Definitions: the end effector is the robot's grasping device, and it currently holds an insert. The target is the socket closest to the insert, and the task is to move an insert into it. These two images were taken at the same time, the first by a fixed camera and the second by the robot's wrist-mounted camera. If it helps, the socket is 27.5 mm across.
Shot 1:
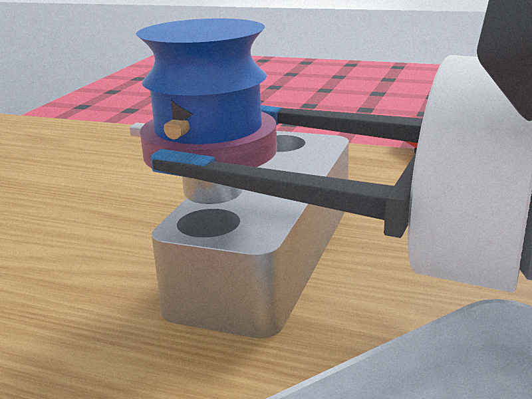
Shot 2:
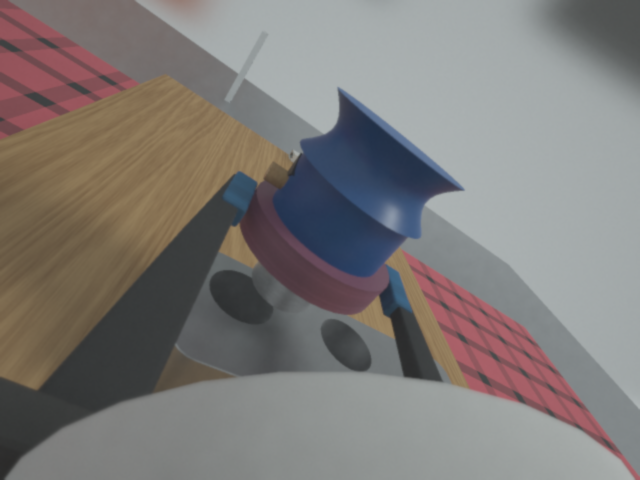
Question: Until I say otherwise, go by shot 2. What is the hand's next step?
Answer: Move the insert 10 mm to the left and 5 mm toward the viewer. Then guide it straight in.
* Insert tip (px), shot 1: [213, 192]
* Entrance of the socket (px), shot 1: [208, 222]
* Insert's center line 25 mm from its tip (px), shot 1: [209, 138]
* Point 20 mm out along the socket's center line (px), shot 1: [204, 180]
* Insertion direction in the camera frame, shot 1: [0.04, 0.91, 0.42]
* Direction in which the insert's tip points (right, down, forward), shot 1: [0.04, 0.91, 0.42]
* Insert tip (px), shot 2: [280, 288]
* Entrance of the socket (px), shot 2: [242, 295]
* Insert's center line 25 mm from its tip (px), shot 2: [317, 242]
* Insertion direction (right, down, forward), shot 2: [-0.58, 0.72, 0.38]
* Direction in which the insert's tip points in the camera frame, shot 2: [-0.58, 0.72, 0.37]
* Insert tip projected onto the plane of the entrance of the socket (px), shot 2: [267, 304]
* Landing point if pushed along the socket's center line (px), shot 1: [215, 211]
